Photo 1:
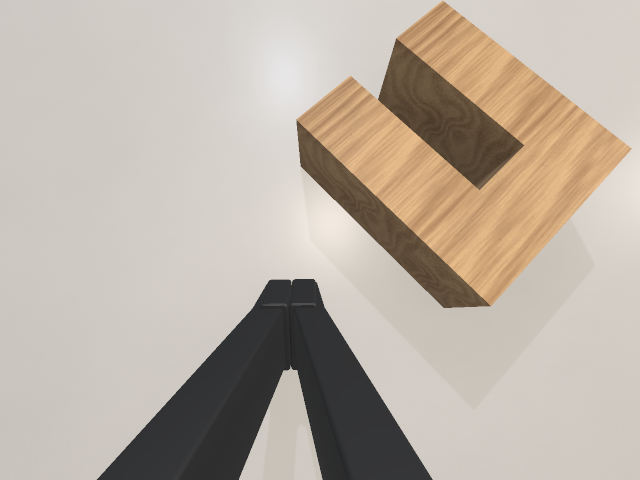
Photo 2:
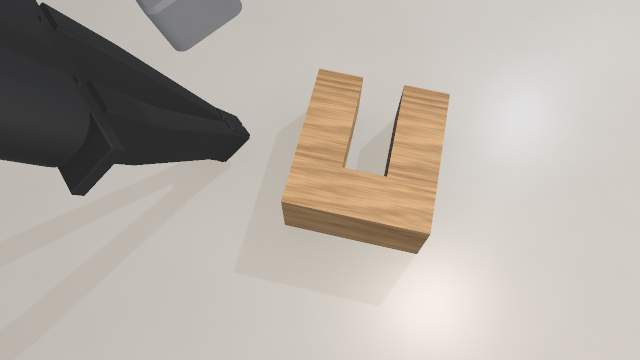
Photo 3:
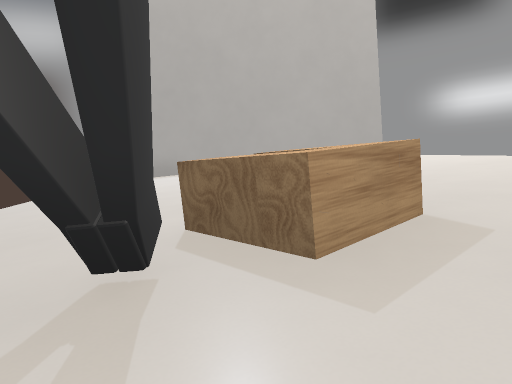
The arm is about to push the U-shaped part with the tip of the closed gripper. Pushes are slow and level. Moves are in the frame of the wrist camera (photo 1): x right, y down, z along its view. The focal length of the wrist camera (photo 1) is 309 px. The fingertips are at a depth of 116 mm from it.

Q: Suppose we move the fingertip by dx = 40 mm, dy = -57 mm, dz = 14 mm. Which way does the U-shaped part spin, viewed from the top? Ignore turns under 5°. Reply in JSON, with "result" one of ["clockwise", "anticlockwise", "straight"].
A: {"result": "clockwise"}

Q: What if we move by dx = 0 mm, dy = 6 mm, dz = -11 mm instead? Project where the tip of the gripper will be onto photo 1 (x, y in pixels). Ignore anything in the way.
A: (290, 332)

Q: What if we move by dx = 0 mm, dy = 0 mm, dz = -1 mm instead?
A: (292, 309)
